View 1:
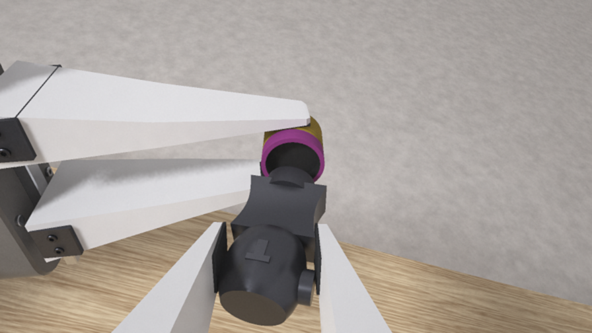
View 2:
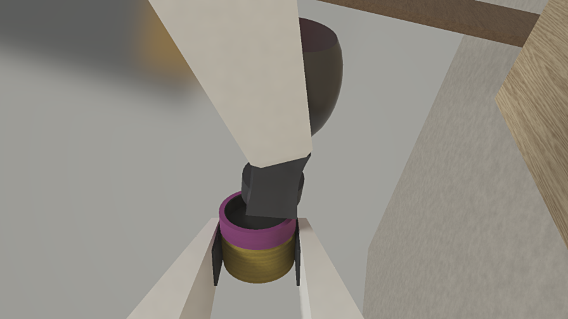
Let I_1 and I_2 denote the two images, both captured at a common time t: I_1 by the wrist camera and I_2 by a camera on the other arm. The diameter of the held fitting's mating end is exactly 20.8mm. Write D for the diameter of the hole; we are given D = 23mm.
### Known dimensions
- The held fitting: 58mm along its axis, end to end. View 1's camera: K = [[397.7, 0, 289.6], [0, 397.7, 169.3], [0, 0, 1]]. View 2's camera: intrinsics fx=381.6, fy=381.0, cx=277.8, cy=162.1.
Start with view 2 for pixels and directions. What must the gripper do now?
Tilt the held fitting's back end 6° left and 12° farther from the camera, pivoting on its tip. Move the held fitting 0.0048 m left. Then push it straight in.
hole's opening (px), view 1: (292, 165)
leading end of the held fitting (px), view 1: (291, 183)
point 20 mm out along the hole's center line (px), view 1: (292, 195)
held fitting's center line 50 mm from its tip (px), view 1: (259, 287)
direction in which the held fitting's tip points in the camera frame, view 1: [0.22, -0.68, 0.70]
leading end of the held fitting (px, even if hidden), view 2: (270, 194)
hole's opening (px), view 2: (257, 208)
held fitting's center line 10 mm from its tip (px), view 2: (273, 173)
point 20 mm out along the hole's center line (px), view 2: (256, 159)
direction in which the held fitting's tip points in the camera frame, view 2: [-0.11, 0.75, 0.65]
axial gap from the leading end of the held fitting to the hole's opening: 0.0063 m
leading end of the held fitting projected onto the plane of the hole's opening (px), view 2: (271, 209)
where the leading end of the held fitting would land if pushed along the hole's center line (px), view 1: (291, 173)
